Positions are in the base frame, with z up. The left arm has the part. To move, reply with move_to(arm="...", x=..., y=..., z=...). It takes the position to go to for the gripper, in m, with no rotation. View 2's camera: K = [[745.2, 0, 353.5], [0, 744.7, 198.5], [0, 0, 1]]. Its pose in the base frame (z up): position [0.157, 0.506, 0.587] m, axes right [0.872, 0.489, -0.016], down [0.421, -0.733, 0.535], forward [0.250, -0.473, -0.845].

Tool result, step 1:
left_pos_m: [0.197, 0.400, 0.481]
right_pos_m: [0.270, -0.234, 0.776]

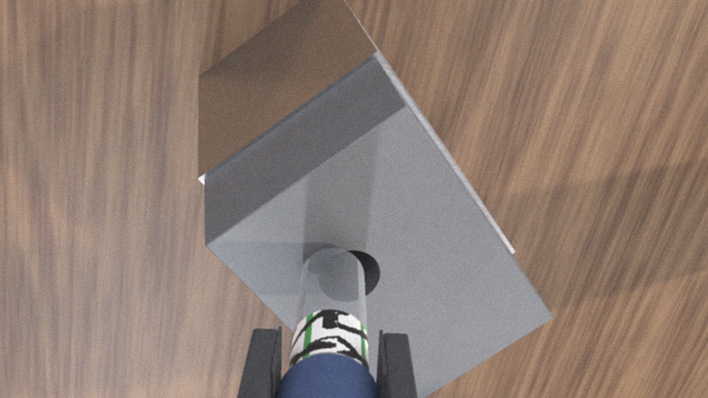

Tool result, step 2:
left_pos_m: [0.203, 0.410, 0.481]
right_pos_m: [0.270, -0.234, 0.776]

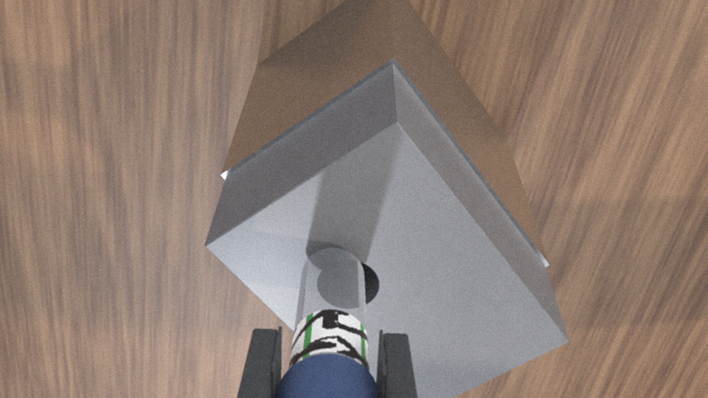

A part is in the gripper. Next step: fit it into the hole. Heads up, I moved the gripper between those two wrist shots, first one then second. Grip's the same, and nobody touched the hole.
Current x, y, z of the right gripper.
[0.270, -0.234, 0.776]
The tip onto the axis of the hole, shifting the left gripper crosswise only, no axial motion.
move_to(arm="left", x=0.209, y=0.407, z=0.481)
